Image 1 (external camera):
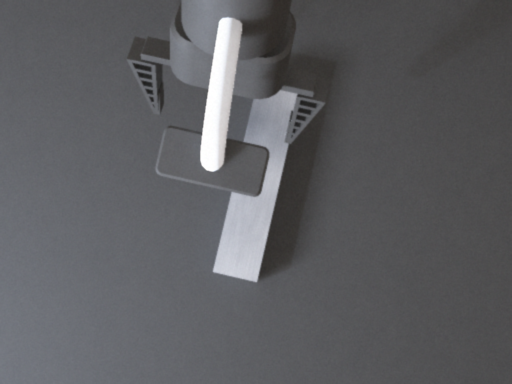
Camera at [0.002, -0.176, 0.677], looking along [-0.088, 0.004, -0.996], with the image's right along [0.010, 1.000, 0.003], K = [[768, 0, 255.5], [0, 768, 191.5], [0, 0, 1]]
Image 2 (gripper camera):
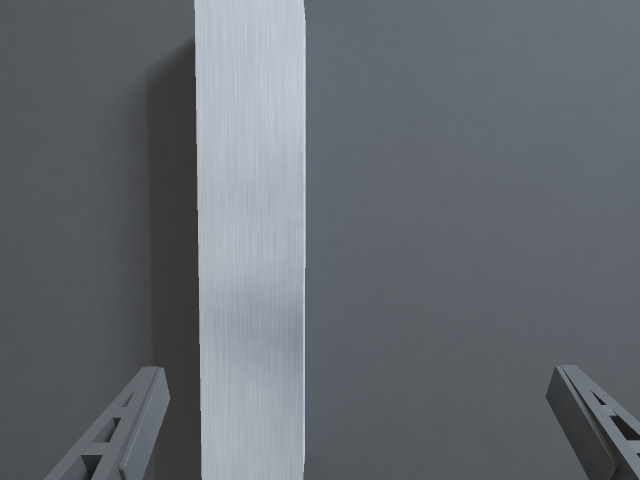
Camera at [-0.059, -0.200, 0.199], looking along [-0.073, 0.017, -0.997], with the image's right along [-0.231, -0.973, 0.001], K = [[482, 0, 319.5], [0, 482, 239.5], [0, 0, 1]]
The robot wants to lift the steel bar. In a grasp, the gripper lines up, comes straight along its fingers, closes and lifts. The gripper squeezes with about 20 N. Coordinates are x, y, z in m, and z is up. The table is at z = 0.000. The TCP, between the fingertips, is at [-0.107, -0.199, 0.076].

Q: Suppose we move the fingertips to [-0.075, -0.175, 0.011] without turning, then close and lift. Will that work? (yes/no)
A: yes
